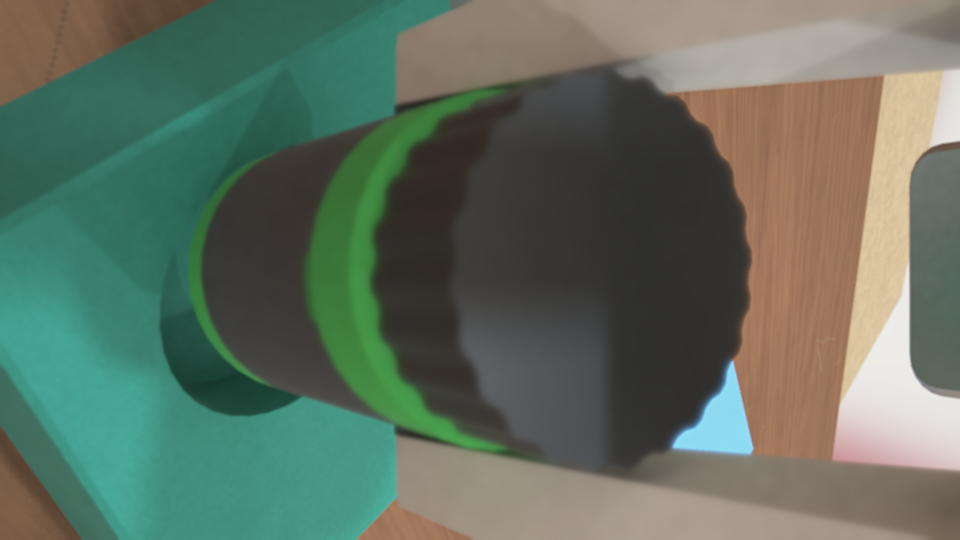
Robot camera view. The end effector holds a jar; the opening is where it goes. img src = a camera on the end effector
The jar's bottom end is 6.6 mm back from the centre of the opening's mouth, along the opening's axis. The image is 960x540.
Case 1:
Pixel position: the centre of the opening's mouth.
[286, 284]
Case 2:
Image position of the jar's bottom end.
[304, 269]
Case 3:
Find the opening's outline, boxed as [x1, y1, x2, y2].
[159, 145, 386, 415]
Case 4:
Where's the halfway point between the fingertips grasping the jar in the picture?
[405, 269]
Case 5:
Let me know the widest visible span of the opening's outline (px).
288 px
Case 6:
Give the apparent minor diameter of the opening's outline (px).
205 px
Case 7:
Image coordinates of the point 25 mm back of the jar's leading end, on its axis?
[391, 269]
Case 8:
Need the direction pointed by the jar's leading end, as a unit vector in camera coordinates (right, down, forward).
[-0.55, 0.00, 0.83]
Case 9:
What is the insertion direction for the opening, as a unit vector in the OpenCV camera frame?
[-0.78, -0.31, 0.55]
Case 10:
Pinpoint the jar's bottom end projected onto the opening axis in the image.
[317, 299]
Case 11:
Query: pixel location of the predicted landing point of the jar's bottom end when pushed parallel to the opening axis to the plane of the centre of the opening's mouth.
[273, 255]
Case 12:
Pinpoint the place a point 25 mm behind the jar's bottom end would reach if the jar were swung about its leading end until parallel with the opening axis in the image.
[443, 333]
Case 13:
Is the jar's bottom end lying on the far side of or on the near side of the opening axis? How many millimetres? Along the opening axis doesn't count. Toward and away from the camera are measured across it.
Near side, 4.8 mm
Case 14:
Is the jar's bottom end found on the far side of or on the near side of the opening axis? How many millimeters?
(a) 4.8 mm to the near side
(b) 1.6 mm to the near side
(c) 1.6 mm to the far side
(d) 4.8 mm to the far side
a
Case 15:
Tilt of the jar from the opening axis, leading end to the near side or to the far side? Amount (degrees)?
Far side, 26 degrees
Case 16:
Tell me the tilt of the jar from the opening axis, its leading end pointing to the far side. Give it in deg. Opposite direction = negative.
26
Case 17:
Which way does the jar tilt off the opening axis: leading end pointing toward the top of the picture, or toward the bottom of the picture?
Down
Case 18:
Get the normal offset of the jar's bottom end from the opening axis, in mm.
5.6 mm
